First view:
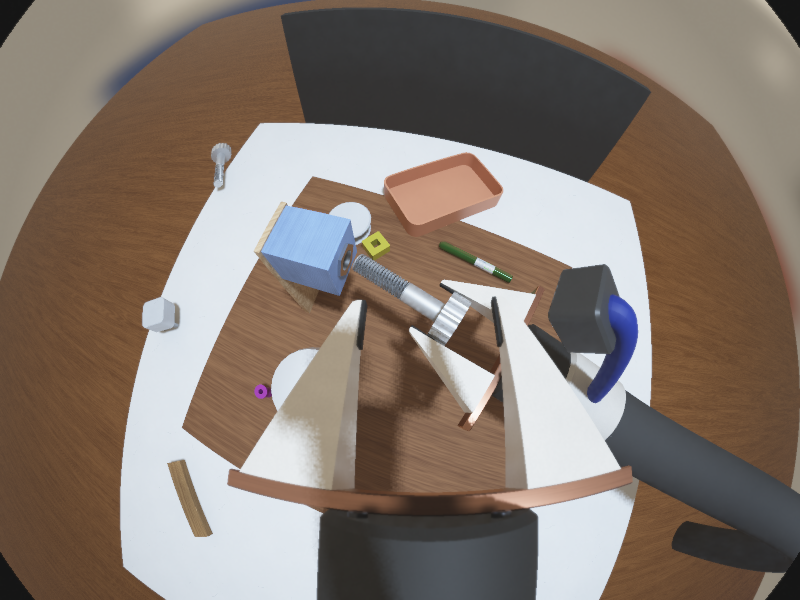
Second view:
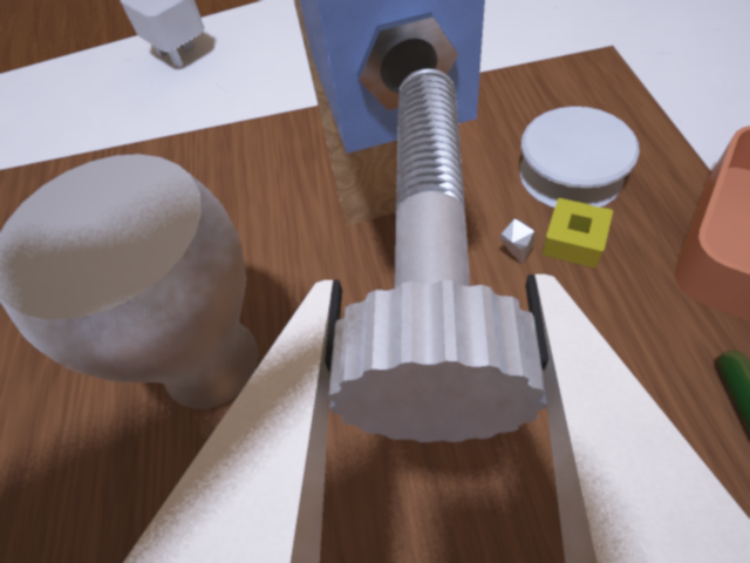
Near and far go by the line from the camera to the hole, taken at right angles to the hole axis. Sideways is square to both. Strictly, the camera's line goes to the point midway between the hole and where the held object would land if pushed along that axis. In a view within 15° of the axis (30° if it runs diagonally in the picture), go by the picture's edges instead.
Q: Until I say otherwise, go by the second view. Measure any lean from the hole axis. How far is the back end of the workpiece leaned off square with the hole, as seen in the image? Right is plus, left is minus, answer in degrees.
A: -16°
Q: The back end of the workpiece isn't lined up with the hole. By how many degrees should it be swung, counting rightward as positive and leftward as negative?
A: +16°
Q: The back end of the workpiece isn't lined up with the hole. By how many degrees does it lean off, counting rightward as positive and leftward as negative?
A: -16°
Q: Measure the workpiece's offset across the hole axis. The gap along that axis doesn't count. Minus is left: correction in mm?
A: -1 mm
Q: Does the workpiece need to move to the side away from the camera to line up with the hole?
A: No
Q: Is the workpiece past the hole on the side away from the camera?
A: Yes
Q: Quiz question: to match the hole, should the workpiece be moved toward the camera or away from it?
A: Toward it
